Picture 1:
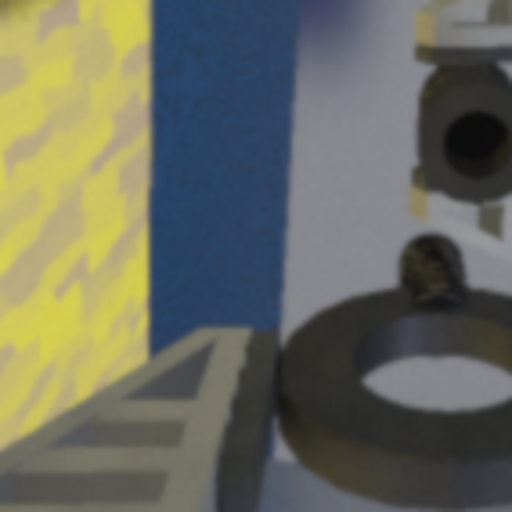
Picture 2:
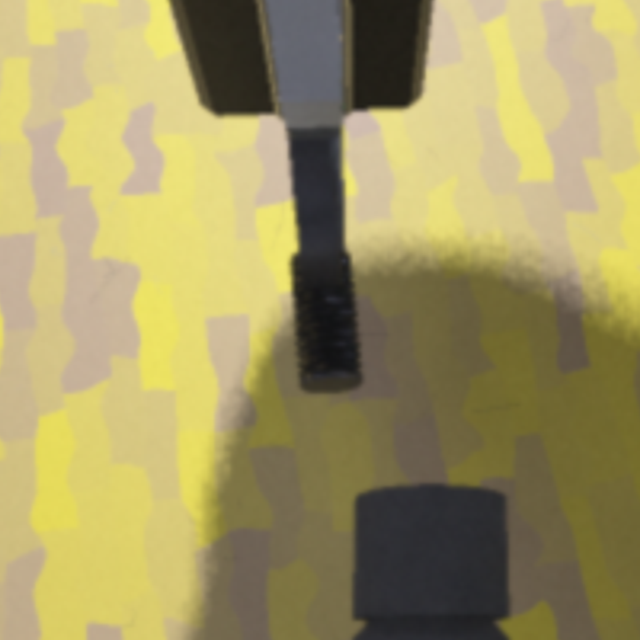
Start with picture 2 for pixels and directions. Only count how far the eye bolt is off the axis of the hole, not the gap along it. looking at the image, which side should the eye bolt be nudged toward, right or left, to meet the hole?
right
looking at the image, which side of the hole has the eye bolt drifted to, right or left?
left
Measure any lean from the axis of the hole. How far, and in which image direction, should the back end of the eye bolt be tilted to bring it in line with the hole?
6° to the right
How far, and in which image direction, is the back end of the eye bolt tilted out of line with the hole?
6° to the left
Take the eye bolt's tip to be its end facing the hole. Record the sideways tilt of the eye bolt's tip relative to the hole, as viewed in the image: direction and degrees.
Right, 6°
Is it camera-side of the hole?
No.
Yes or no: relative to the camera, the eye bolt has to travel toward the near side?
Yes
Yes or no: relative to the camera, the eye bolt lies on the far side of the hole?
Yes
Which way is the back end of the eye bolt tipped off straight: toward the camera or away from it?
The back end is tipped toward the camera.
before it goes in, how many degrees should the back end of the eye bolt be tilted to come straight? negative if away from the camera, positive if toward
-3°
